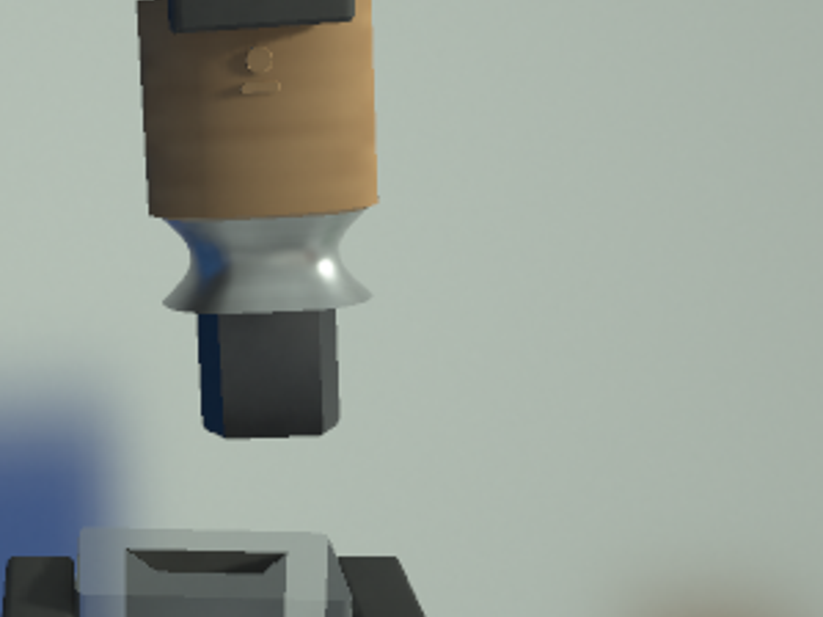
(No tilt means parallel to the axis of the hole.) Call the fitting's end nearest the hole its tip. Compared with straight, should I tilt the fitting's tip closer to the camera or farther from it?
Farther from the camera.
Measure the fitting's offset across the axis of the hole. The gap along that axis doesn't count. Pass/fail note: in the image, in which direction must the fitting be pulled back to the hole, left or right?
Left
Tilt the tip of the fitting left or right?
Left
